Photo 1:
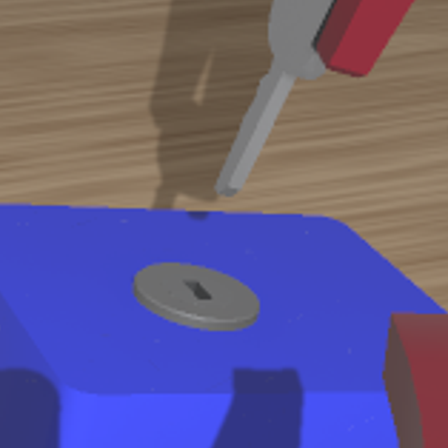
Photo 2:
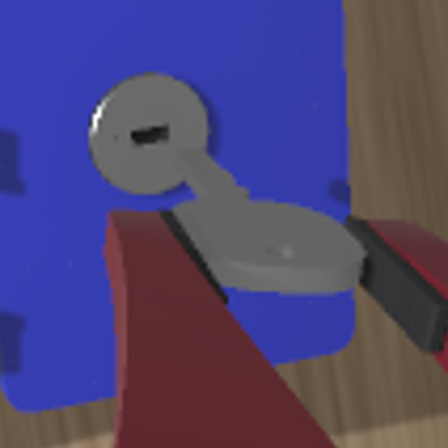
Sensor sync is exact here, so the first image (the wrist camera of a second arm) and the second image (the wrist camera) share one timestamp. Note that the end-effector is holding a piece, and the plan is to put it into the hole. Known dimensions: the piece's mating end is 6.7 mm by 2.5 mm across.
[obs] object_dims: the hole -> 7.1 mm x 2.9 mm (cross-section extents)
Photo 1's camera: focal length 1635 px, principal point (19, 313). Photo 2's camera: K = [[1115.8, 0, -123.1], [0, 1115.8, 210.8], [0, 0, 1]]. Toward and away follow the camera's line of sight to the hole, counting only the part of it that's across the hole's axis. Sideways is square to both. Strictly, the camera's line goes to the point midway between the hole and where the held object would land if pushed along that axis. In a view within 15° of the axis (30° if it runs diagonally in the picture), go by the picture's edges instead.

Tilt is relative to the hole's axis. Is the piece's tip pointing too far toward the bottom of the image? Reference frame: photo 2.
No
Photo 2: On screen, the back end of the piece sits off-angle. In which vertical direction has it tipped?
Down
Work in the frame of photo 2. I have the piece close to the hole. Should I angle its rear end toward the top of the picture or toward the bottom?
Top
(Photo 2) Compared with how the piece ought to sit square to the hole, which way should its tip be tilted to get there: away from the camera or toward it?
Toward it
